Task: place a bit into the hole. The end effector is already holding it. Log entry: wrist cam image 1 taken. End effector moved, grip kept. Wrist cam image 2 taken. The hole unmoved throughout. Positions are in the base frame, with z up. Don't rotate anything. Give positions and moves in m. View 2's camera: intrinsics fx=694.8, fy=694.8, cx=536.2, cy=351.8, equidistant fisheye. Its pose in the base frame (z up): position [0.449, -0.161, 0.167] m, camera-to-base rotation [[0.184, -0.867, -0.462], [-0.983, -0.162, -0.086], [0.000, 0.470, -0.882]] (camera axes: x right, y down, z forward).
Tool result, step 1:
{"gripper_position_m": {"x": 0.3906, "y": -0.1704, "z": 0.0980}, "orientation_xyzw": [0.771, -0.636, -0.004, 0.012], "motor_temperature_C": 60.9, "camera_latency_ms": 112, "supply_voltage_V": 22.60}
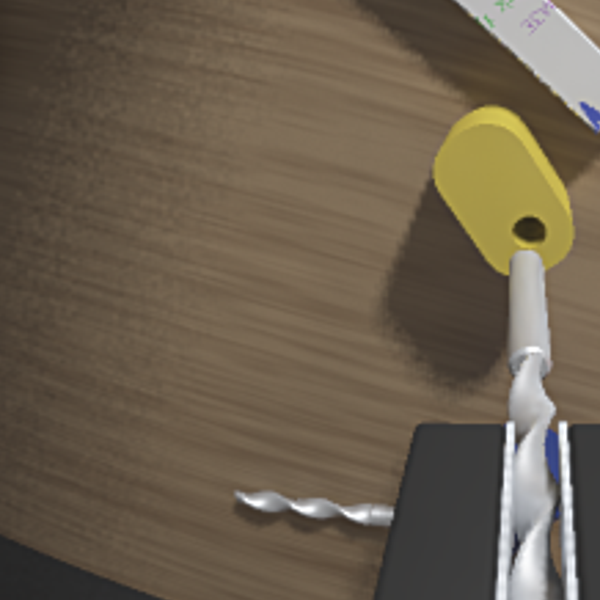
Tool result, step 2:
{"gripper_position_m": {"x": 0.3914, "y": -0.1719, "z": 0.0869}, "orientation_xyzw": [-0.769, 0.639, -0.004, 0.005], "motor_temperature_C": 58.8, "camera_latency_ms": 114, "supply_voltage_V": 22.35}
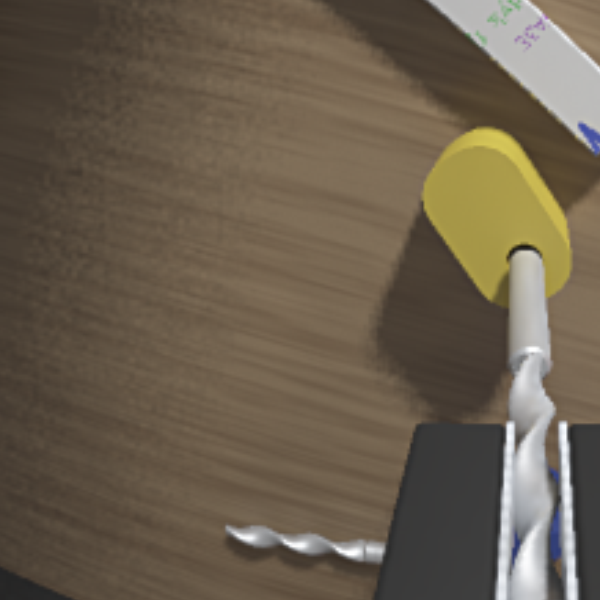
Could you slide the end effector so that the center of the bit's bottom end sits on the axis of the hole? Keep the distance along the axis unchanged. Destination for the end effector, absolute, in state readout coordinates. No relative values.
{"x": 0.3913, "y": -0.1716, "z": 0.0869}
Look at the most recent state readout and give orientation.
[-0.769, 0.639, -0.004, 0.005]
